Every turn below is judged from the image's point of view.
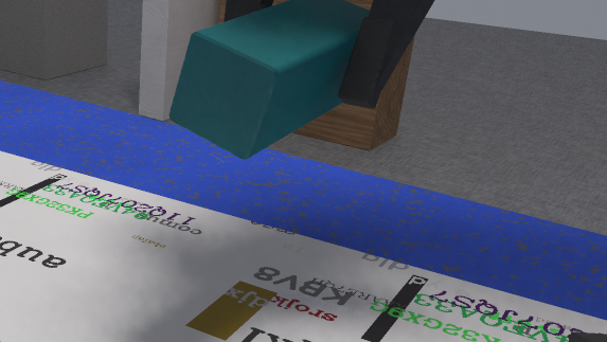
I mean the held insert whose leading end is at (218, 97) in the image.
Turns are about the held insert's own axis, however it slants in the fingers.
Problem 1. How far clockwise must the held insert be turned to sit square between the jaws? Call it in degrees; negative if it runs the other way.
-15
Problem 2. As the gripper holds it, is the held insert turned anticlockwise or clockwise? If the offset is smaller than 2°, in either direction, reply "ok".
clockwise
